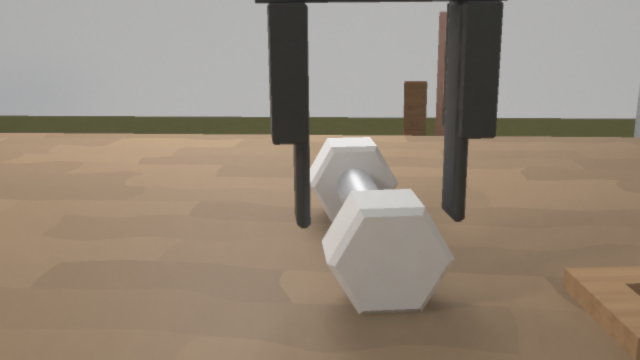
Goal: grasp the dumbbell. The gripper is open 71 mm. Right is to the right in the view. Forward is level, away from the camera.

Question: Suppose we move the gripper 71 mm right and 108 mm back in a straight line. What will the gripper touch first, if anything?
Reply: The dumbbell
